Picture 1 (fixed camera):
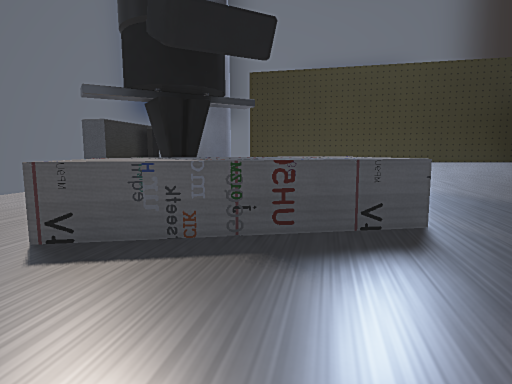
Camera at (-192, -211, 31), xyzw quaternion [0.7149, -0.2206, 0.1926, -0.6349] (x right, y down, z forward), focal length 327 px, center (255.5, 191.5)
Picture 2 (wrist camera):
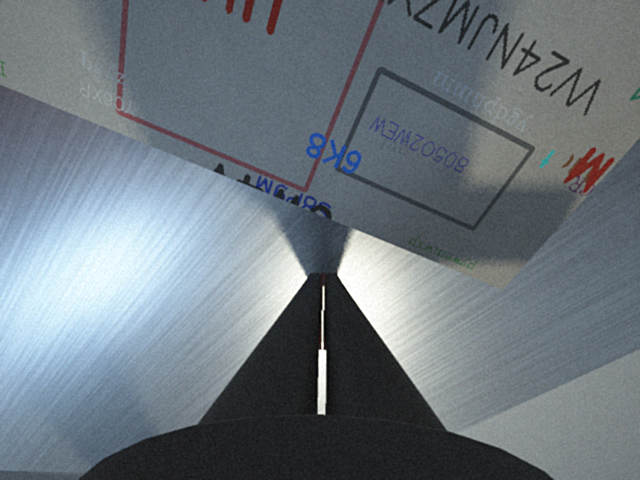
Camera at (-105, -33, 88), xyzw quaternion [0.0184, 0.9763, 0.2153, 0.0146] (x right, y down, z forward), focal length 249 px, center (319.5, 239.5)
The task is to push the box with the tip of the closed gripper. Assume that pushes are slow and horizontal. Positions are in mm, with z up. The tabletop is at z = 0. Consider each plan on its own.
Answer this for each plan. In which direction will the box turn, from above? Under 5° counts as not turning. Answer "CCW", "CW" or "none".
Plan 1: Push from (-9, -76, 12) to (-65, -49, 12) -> CCW
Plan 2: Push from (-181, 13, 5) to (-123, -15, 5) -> CW
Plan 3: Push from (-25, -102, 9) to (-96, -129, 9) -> CW
